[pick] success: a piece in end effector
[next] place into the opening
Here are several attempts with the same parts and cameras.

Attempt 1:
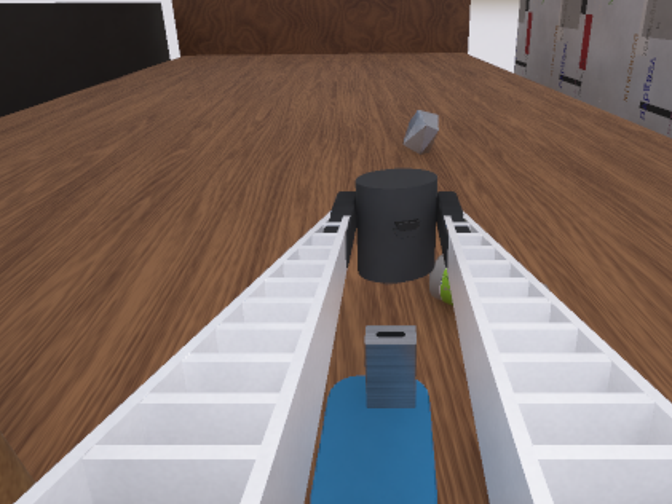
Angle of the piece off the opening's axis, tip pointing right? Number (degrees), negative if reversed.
0
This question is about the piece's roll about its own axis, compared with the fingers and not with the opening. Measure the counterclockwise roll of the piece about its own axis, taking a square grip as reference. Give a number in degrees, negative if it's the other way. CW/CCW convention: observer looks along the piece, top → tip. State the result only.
18
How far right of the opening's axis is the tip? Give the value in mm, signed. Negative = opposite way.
2.1
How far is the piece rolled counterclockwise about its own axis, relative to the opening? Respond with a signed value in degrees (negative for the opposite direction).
18

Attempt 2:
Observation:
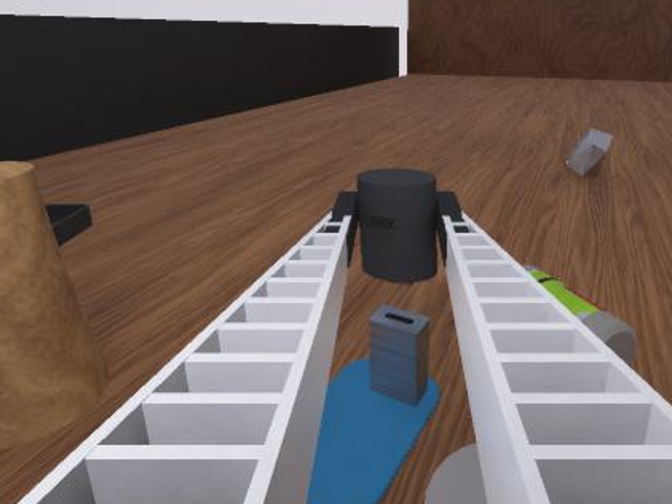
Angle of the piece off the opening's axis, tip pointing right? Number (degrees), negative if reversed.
2
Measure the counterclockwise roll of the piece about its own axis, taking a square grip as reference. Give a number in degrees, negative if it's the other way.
-27
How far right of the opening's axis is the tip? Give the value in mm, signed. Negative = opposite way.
0.0
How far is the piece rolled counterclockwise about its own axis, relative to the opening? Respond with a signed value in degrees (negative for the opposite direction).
1

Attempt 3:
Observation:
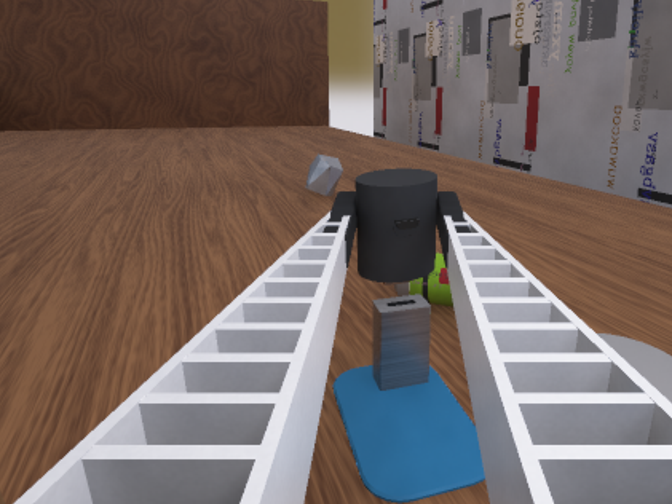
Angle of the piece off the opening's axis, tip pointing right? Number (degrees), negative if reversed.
1
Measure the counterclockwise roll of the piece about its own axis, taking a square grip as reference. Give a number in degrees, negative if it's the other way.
17
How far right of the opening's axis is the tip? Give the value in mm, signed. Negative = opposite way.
-1.6
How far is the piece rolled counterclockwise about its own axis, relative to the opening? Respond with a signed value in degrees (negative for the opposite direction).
-1

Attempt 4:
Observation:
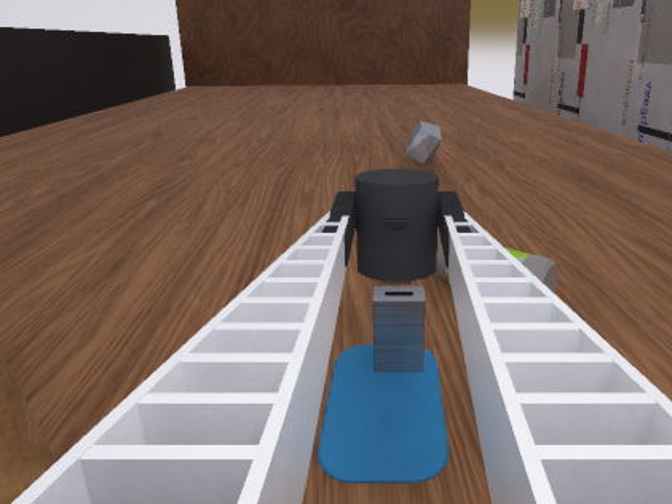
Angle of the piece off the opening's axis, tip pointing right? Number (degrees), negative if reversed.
0
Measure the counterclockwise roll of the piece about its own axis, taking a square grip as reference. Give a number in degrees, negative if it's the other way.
0
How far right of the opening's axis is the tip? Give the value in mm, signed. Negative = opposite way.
-0.7
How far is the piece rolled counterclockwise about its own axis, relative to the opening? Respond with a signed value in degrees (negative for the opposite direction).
0

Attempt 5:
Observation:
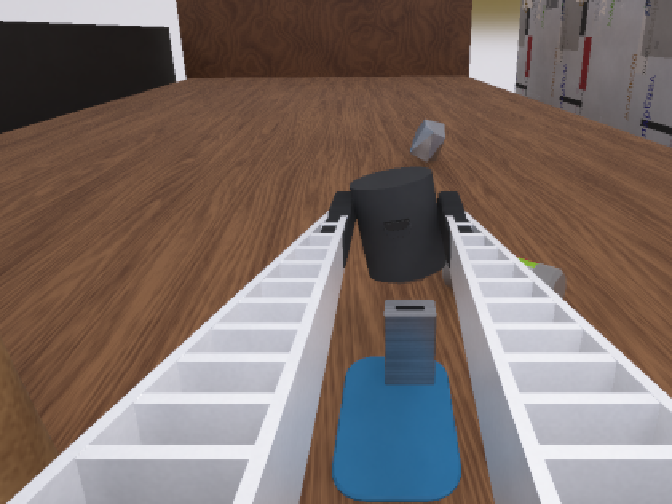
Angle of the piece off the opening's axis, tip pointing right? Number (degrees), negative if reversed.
10
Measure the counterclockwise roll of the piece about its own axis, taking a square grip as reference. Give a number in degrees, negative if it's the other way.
0
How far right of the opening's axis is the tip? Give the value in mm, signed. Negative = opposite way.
0.0
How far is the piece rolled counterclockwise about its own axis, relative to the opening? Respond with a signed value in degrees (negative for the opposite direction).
0
